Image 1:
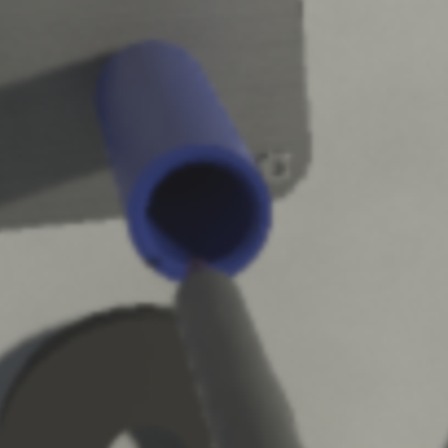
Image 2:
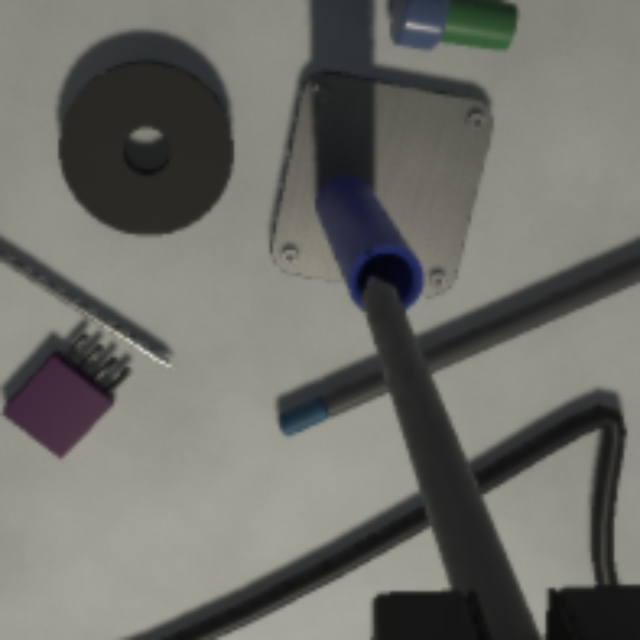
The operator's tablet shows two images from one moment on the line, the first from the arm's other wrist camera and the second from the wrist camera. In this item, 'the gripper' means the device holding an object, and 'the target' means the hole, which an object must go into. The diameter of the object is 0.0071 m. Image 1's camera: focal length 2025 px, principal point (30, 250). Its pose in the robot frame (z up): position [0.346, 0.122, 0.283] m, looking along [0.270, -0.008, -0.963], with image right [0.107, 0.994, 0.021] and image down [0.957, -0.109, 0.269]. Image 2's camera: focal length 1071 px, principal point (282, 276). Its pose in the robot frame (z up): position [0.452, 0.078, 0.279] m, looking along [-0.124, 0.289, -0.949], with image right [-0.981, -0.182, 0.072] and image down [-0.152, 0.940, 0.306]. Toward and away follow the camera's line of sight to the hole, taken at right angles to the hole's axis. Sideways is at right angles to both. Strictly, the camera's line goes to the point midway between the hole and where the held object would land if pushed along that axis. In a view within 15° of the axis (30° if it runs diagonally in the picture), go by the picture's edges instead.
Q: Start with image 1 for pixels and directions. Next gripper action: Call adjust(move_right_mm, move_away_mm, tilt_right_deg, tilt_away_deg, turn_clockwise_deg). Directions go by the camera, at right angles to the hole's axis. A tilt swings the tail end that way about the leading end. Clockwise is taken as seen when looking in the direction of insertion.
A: adjust(2.4, -3.3, 0, -2, 0)
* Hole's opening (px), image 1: (199, 215)
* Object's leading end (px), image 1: (192, 258)
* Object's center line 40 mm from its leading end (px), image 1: (240, 398)
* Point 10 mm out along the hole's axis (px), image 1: (209, 240)
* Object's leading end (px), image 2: (371, 276)
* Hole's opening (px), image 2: (385, 281)
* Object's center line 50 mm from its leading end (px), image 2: (406, 372)
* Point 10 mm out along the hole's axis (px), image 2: (394, 296)
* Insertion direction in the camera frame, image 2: [-0.07, -0.31, 0.95]
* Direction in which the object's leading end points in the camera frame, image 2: [-0.03, -0.31, 0.95]
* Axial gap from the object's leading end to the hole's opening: 3 mm
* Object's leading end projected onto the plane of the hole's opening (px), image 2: (369, 271)
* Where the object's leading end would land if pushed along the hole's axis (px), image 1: (189, 251)
